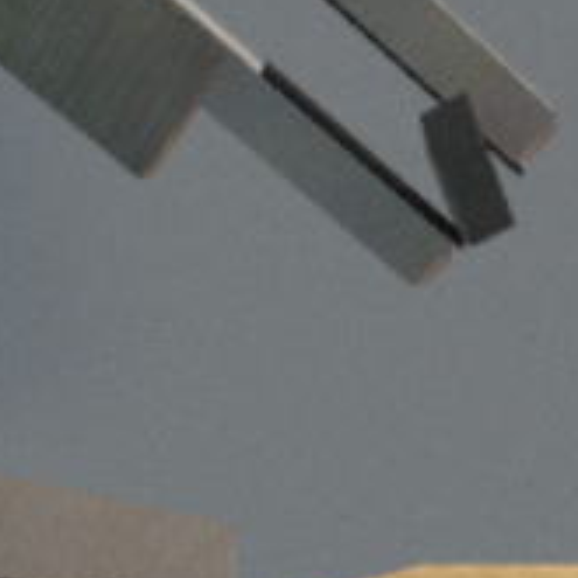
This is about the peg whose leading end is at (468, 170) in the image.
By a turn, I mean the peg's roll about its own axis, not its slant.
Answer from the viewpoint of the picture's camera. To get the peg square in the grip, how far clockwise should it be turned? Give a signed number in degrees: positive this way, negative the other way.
-26
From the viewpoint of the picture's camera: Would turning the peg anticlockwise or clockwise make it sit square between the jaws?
anticlockwise
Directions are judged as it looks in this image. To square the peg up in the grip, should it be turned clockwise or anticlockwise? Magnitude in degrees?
anticlockwise, 26 degrees
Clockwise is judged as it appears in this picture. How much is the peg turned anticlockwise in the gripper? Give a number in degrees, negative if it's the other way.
-26
